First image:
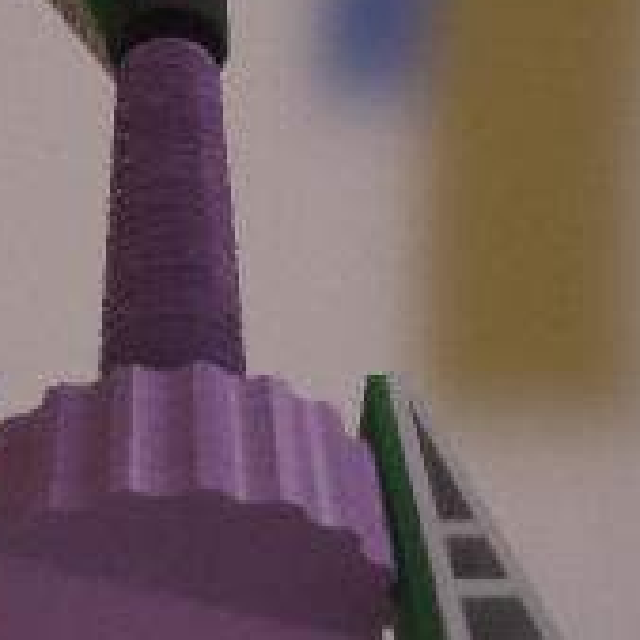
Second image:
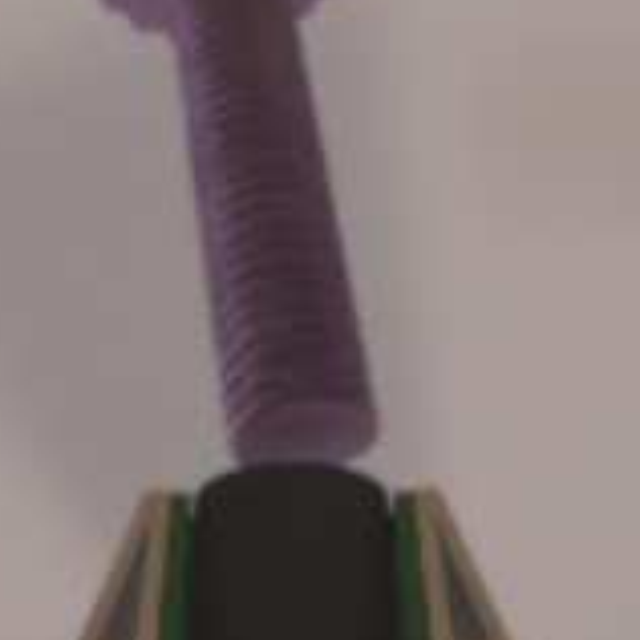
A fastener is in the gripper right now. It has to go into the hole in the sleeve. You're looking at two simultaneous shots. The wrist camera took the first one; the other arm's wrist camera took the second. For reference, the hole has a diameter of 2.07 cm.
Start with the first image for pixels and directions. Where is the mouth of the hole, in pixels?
[168, 50]

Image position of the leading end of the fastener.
[168, 80]

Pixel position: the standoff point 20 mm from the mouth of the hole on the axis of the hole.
[168, 121]

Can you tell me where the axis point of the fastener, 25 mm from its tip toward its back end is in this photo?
[169, 160]

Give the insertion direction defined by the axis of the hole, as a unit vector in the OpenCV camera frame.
[0.01, -0.73, 0.69]

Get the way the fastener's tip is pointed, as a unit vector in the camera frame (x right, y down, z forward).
[0.00, -0.62, 0.78]

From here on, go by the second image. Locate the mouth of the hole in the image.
[292, 497]

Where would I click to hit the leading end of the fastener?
[305, 446]

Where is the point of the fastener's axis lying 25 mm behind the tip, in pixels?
[277, 278]

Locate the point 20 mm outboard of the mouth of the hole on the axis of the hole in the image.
[291, 351]

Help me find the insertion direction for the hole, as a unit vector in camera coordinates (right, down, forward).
[0.00, 0.85, -0.52]

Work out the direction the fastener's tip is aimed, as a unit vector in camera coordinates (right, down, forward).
[0.15, 0.84, -0.53]

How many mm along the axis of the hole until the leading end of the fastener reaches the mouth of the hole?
7 mm

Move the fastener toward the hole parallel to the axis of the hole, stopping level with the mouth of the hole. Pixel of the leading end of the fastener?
[306, 497]

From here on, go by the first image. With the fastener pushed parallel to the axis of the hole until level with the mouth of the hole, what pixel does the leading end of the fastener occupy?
[168, 57]

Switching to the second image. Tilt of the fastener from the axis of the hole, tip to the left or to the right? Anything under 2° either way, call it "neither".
Right

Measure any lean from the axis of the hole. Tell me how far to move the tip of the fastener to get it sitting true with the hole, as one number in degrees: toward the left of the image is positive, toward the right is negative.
8°

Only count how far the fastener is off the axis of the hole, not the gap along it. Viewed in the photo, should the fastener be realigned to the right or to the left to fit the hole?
Left
